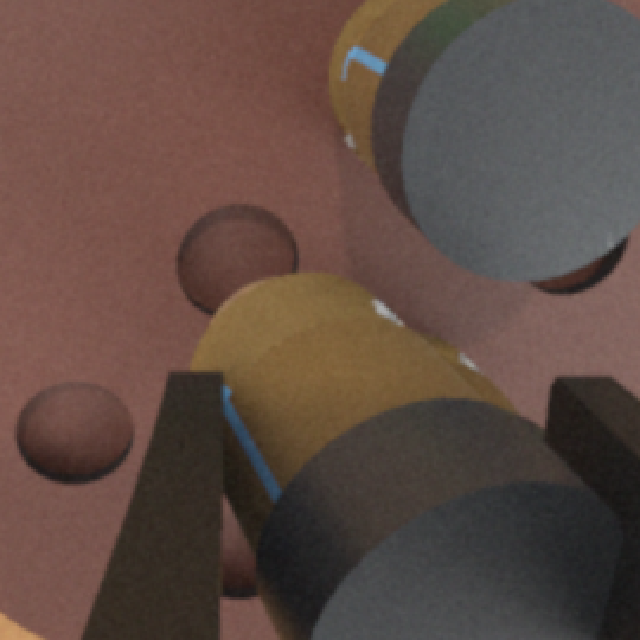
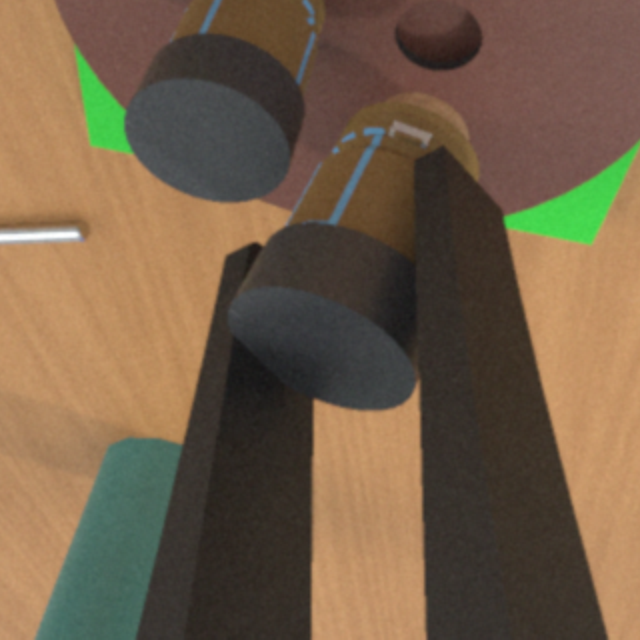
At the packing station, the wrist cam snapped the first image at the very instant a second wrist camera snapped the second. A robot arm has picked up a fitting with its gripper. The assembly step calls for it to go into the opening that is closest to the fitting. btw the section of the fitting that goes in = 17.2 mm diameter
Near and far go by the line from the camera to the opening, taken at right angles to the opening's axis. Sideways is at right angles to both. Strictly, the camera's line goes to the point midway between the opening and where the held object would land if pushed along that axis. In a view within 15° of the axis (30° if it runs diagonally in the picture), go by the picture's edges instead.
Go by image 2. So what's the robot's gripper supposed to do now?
Tilt the fitting's tail end 11° right, pivoting on its tip. Then slide it straight in.
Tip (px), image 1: (270, 339)
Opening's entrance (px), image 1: (237, 263)
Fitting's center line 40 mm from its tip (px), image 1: (425, 560)
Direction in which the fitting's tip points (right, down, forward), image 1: [-0.31, -0.49, 0.82]
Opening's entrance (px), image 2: (438, 36)
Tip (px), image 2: (423, 128)
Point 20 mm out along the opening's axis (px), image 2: (427, 103)
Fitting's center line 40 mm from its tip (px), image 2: (340, 306)
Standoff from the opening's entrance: 27 mm
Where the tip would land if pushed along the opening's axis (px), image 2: (438, 36)
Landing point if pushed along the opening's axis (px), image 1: (237, 263)
